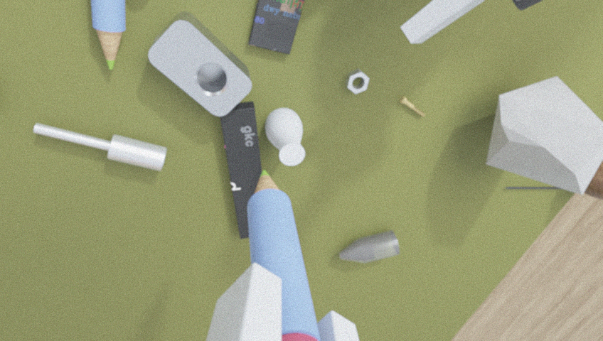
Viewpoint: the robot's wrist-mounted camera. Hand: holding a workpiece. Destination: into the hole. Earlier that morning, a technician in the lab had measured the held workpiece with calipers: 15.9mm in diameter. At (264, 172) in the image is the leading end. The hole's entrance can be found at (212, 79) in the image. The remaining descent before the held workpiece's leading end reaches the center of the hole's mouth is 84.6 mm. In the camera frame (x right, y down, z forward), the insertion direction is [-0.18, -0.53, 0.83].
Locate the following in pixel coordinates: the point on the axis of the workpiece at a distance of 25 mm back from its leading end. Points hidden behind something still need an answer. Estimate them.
(269, 209)
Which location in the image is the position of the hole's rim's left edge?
(196, 80)
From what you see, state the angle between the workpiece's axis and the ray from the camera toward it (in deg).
34 degrees
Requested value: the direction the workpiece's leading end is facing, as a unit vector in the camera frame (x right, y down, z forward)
[-0.16, -0.54, 0.82]
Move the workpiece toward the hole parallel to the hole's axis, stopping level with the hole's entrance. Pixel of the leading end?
(249, 94)
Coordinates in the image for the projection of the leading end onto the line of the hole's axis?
(210, 154)
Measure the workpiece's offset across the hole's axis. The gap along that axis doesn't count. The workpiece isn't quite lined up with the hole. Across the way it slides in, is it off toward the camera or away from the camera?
away
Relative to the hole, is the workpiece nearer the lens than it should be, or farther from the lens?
Farther
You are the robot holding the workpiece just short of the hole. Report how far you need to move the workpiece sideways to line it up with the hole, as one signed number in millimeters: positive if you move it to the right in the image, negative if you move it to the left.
-20 mm
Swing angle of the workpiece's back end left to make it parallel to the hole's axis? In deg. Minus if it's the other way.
-1
